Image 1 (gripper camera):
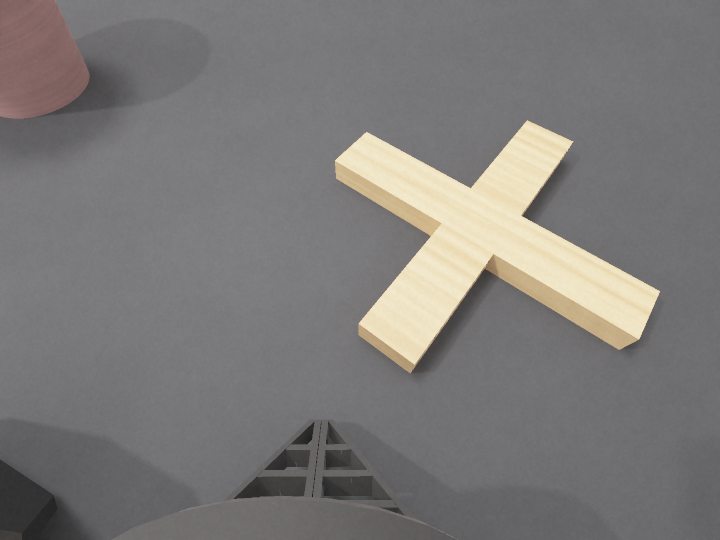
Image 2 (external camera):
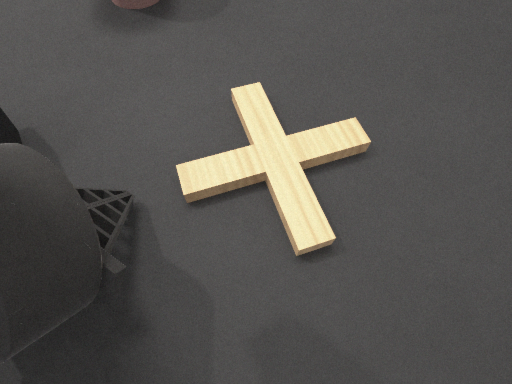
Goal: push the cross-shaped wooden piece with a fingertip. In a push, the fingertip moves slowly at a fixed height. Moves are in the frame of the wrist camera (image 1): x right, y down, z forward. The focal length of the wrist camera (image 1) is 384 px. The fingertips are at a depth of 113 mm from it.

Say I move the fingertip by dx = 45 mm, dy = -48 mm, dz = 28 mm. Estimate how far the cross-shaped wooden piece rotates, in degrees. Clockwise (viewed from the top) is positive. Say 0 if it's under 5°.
0

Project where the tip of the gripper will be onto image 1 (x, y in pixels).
[451, 264]

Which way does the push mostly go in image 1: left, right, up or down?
up

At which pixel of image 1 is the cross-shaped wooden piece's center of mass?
[477, 227]
